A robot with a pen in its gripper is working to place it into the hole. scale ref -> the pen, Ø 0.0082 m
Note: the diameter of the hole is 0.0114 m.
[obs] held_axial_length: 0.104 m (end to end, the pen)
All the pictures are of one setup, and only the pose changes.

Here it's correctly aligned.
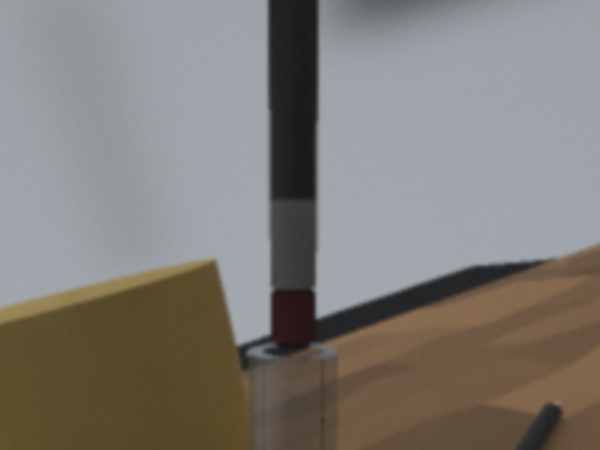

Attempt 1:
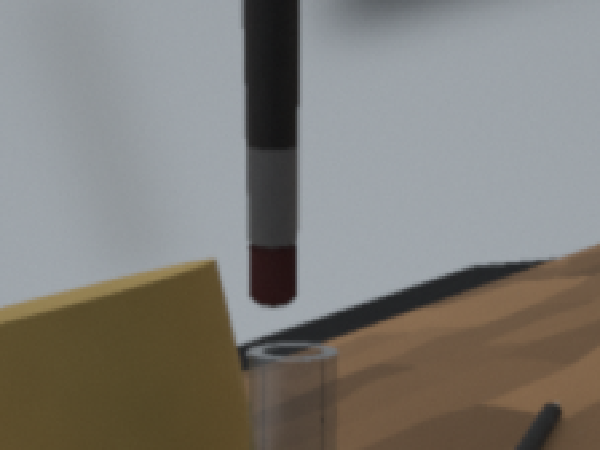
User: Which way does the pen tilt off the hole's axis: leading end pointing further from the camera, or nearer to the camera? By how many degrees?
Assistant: 12.2° further
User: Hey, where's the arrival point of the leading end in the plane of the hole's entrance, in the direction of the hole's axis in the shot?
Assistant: [273, 356]
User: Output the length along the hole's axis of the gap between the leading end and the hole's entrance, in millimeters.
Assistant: 9.6

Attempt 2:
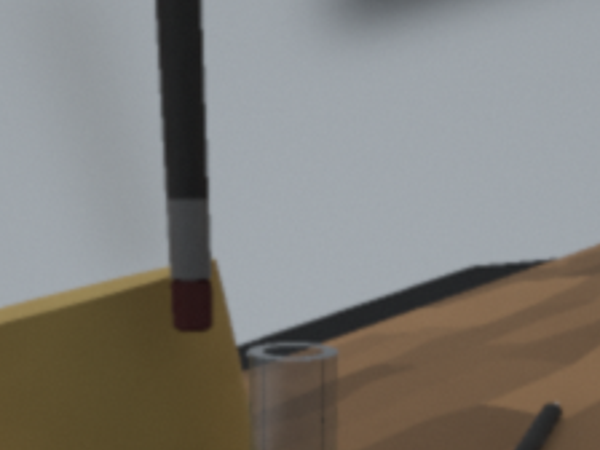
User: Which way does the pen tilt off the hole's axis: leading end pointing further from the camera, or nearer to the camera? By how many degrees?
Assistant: 0.0°
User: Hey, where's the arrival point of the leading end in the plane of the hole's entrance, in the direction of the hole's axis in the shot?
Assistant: [193, 336]
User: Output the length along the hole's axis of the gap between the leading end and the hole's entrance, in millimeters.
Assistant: 1.3

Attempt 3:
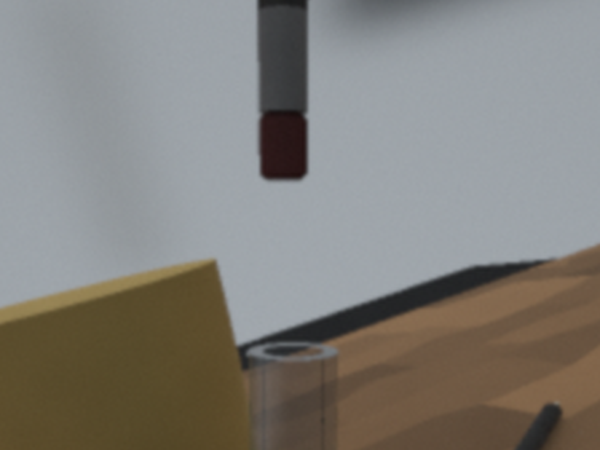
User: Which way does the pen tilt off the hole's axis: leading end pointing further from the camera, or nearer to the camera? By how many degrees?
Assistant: 0.2° nearer
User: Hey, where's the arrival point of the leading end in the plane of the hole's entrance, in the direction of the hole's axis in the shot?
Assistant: [284, 350]
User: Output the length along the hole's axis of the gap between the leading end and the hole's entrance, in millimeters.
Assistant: 29.2

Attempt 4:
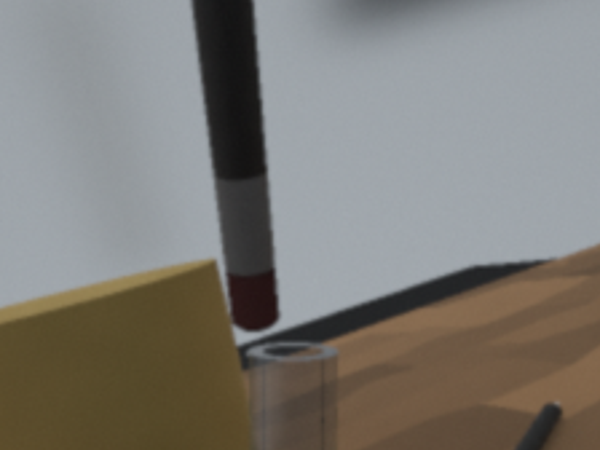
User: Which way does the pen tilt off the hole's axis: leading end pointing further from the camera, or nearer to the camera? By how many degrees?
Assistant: 17.5° further
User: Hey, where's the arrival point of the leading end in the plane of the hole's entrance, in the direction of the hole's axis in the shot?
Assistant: [256, 360]
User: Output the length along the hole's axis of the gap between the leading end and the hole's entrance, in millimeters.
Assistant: 6.2

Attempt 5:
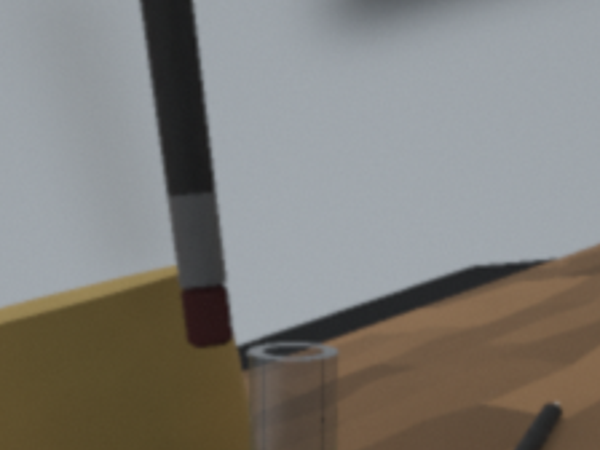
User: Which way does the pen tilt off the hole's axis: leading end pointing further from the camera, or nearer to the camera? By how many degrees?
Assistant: 1.9° nearer
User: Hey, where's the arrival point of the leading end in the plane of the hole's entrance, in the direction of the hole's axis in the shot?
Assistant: [211, 355]
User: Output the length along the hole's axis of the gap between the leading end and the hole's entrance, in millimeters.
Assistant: 2.0
